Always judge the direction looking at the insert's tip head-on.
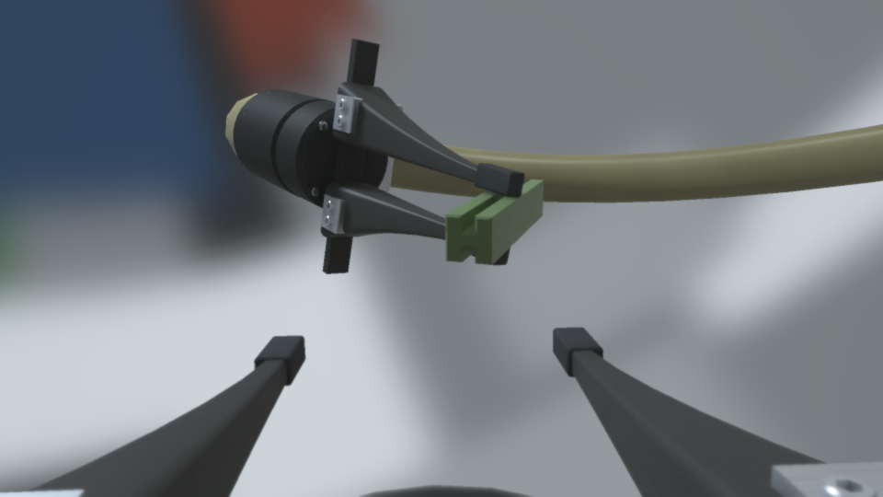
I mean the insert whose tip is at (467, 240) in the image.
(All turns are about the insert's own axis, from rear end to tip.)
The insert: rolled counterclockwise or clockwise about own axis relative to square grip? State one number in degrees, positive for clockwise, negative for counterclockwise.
-9.5

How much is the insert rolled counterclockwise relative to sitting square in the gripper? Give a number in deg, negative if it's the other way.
9.5
